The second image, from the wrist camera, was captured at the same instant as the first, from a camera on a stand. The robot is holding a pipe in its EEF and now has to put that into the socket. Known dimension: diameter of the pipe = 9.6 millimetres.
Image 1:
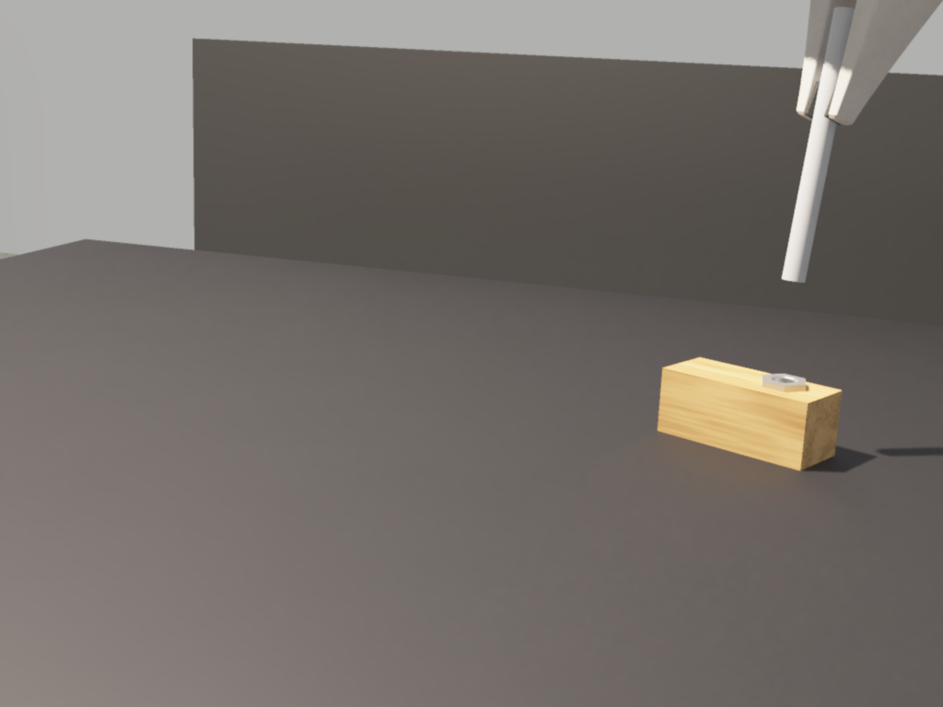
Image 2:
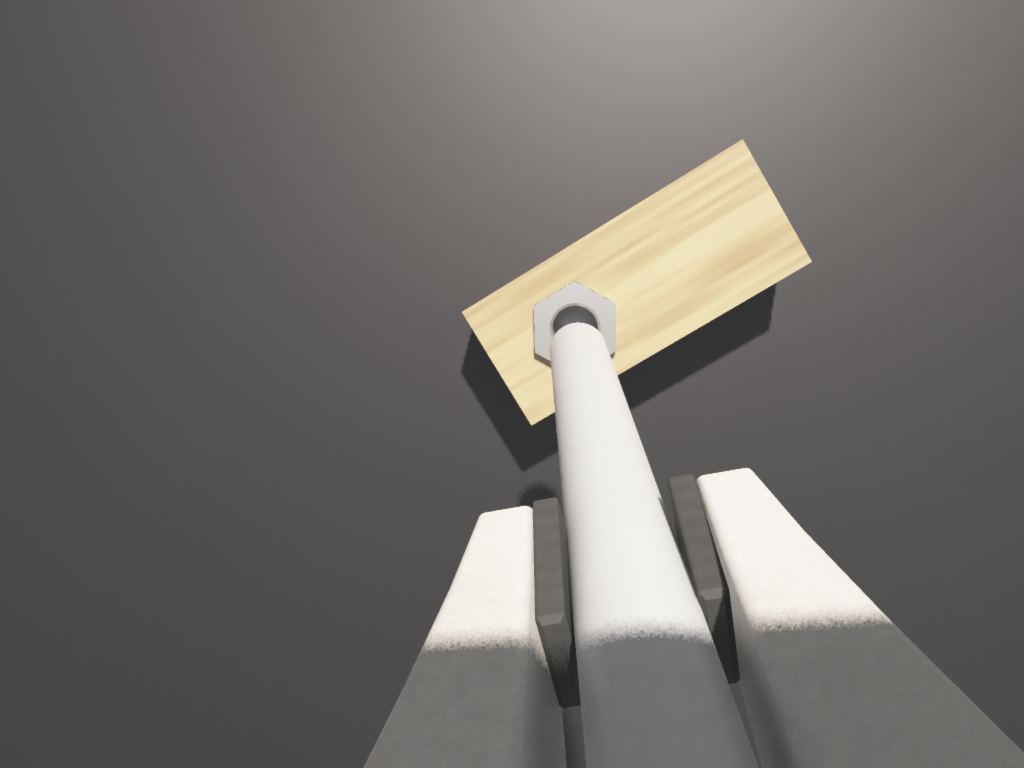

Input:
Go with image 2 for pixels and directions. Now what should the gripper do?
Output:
Tilt the pipe's back end 4 deg left and 8 deg toward the top of the picture, pivoting on its leading end. Move the pipe 1 mm left. Then slide it straight in.
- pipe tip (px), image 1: (793, 280)
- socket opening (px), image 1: (784, 379)
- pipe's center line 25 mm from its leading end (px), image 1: (804, 222)
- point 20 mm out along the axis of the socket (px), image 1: (788, 334)
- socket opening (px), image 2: (575, 328)
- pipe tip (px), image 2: (577, 350)
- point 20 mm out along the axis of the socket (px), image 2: (574, 337)
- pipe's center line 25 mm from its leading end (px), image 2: (587, 394)
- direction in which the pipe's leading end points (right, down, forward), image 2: [0.01, -0.29, 0.96]
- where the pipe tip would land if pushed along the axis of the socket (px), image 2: (579, 328)
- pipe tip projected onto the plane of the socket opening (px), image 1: (782, 378)
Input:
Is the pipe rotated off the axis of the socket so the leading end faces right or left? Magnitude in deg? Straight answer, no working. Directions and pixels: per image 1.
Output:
5 deg left
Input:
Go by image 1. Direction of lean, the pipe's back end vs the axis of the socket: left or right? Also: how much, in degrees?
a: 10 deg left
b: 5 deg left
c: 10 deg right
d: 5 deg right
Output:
d
